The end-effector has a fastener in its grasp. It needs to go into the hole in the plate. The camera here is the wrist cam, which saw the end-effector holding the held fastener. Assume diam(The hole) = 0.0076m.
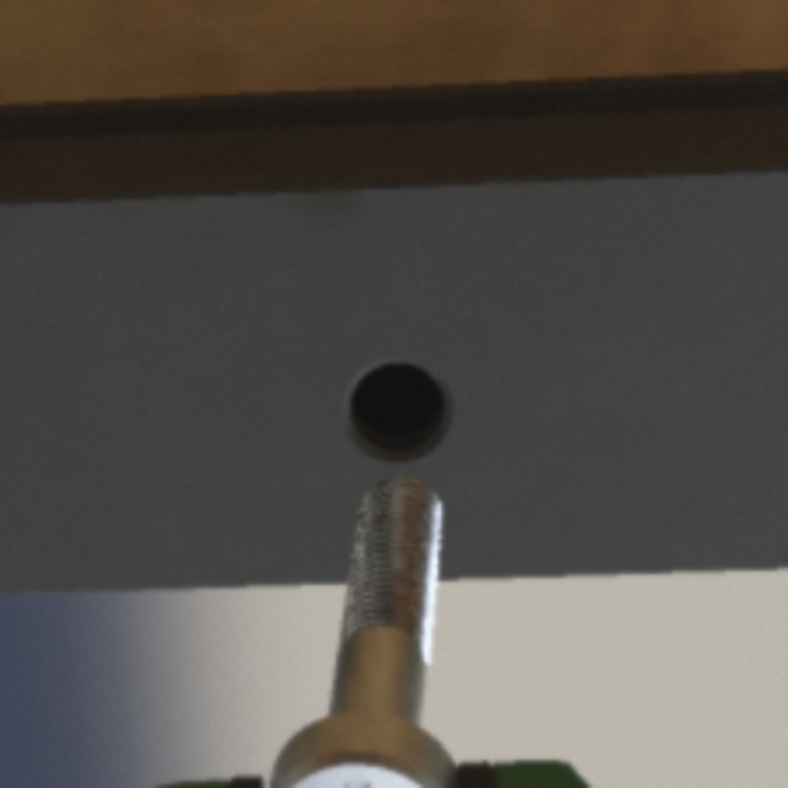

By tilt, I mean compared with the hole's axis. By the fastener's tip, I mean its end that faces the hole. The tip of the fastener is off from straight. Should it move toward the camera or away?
away

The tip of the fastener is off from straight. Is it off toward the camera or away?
toward

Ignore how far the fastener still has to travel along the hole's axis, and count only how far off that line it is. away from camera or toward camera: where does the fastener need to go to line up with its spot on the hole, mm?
away from camera, 1.4 mm

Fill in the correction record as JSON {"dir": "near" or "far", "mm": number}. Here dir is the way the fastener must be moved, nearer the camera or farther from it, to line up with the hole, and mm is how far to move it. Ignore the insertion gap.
{"dir": "far", "mm": 1.4}

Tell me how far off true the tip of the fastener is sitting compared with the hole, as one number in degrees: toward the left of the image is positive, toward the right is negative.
-5°
